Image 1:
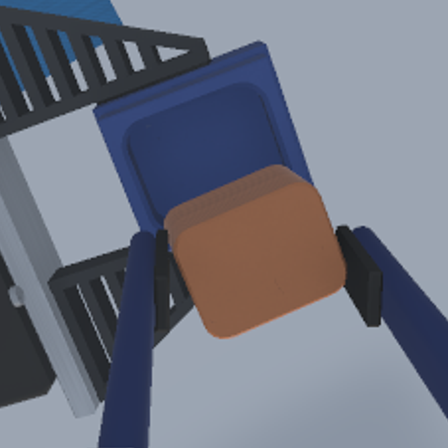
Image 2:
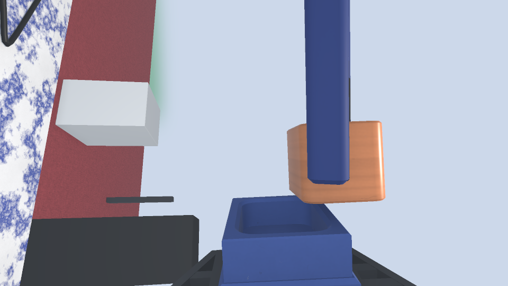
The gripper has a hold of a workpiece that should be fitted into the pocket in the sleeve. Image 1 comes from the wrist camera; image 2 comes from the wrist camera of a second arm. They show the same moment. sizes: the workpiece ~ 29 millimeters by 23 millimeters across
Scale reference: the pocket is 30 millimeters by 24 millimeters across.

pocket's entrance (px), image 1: [207, 160]
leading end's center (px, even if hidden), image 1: [242, 235]
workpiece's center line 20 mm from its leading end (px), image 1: [261, 261]
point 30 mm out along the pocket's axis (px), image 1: [214, 192]
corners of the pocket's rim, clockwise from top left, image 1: [119, 132], [256, 80], [294, 188], [161, 237]
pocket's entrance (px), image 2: [279, 212]
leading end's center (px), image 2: [331, 194]
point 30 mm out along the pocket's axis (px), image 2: [275, 113]
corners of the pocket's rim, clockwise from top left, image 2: [241, 200], [308, 197], [332, 229], [237, 233]
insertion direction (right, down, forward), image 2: [0.05, 1.00, 0.08]
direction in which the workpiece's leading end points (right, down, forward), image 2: [0.04, 1.00, -0.02]
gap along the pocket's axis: 4.4 mm
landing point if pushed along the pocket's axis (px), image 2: [331, 208]
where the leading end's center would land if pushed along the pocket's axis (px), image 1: [240, 230]
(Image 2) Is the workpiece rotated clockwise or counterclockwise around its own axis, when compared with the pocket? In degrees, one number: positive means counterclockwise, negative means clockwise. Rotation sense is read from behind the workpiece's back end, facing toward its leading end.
2
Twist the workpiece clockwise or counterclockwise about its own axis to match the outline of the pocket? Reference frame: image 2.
clockwise
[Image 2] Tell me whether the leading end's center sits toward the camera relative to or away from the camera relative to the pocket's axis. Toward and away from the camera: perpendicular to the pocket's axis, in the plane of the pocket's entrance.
away
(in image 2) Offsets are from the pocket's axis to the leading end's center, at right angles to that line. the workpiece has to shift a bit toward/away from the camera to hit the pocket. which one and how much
toward, 4.3 mm
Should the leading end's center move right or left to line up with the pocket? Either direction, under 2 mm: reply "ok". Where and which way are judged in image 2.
left
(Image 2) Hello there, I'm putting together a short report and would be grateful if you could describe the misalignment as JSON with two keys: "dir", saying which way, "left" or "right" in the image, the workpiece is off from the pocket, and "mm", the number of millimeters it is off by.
{"dir": "right", "mm": 16.0}
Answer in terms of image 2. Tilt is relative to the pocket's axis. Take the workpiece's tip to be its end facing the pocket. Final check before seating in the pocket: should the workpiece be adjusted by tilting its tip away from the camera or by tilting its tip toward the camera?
It should be adjusted by tilting its tip 6° away from the camera.
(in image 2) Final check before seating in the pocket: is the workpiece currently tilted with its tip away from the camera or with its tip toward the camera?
It is tilted with its tip 6° toward the camera.
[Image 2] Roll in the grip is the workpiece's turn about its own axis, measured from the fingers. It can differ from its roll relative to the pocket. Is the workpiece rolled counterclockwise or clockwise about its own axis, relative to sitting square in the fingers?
counterclockwise
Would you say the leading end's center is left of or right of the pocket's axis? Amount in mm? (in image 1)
right, 7.1 mm
